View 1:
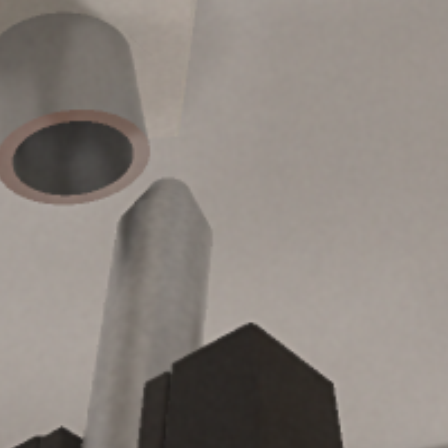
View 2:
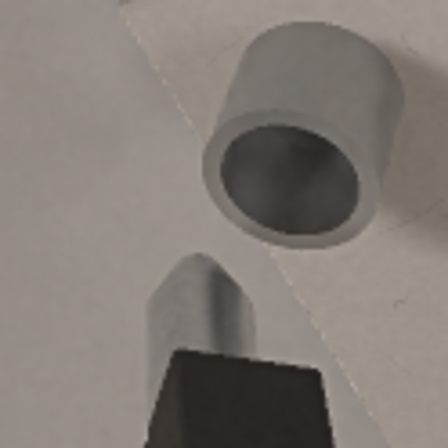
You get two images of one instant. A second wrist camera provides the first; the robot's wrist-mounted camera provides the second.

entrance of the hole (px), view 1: (73, 159)
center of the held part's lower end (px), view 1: (170, 192)
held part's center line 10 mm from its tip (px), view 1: (158, 283)
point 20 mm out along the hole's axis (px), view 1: (103, 359)
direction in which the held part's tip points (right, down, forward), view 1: [0.02, -0.77, 0.64]
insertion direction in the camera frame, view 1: [-0.21, -0.83, 0.51]
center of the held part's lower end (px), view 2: (197, 272)
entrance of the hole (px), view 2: (289, 181)
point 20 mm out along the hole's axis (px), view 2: (226, 375)
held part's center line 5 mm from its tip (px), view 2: (199, 319)
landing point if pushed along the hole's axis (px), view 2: (215, 221)
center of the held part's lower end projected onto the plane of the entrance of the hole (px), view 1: (159, 140)
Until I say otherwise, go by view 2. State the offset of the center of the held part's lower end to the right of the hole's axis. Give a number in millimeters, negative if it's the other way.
-4.2
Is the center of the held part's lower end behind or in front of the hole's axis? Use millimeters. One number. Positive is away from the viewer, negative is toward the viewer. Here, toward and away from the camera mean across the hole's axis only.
+6.4
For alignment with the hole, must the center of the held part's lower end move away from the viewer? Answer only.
no
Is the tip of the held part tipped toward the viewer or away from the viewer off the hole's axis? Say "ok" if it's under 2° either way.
away
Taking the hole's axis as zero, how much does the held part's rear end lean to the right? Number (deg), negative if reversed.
+15
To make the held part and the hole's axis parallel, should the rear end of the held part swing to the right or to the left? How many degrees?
15° left
